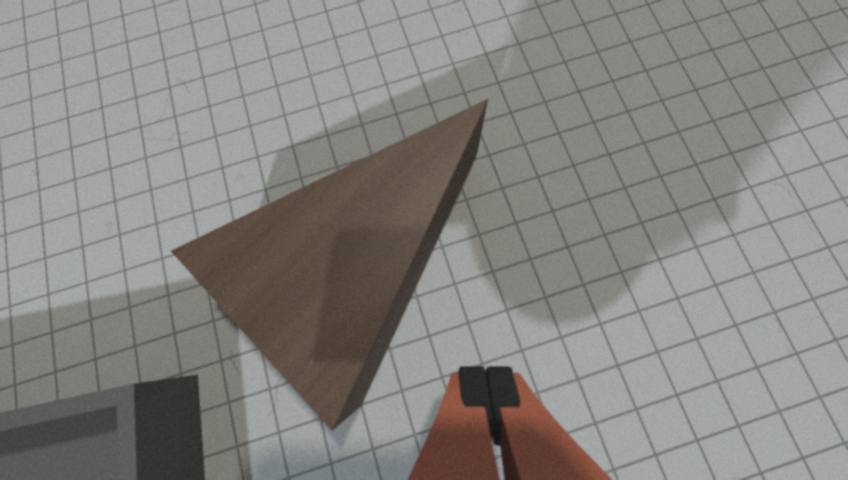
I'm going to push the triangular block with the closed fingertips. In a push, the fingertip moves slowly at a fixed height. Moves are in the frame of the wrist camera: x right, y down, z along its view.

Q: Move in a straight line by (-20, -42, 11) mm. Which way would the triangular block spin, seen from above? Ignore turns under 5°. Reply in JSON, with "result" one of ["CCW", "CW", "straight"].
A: {"result": "CCW"}

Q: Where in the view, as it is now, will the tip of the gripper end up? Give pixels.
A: (400, 195)
